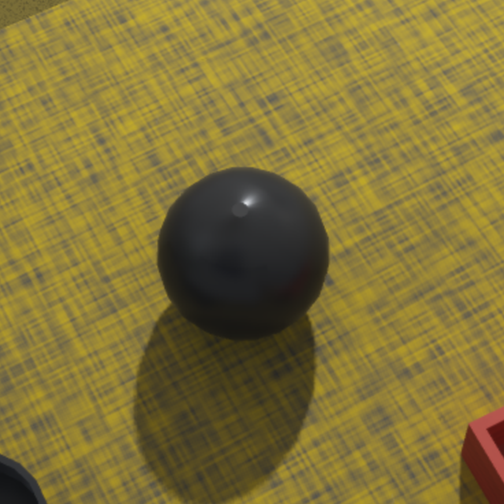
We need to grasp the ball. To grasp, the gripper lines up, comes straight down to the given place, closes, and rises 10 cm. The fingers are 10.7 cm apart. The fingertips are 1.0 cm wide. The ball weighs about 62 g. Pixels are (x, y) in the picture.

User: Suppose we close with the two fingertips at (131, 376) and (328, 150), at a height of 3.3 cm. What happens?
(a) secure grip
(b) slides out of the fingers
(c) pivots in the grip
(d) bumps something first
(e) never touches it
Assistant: a
